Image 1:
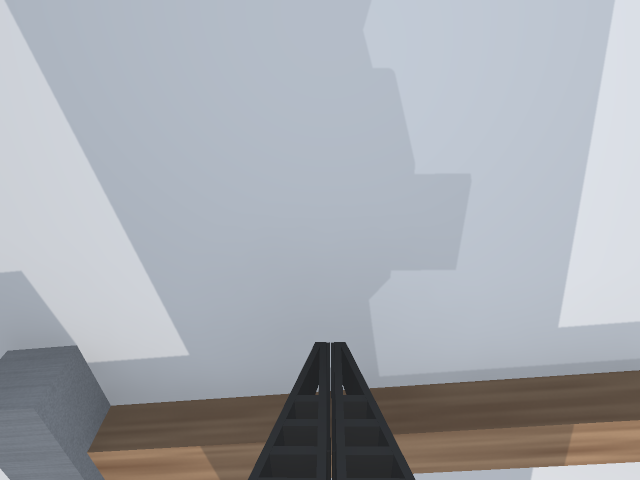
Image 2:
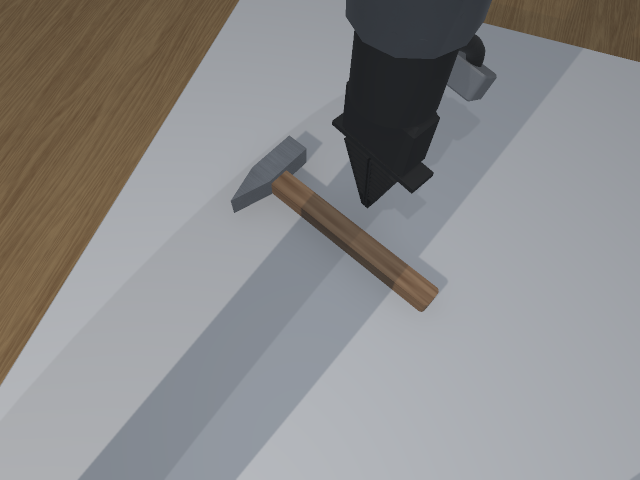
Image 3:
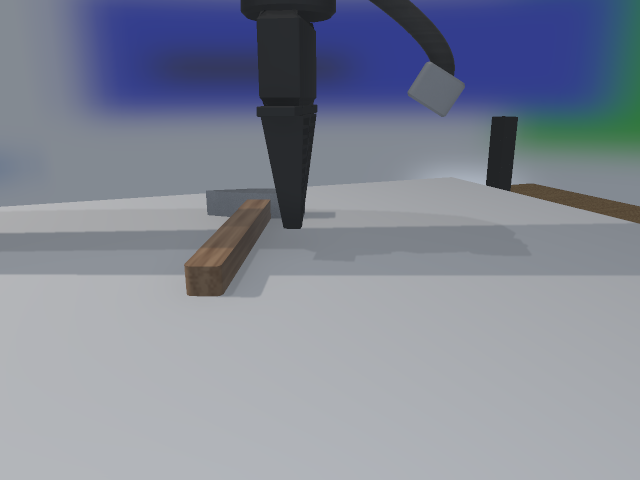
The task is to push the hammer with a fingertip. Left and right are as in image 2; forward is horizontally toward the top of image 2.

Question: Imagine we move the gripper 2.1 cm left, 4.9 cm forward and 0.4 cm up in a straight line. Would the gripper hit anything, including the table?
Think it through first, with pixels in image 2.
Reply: Path of the gripper's tip: (368, 202) to (344, 155)
Height above the table: 1.2 cm to 1.6 cm
Nothing is in the way.
Answer: No
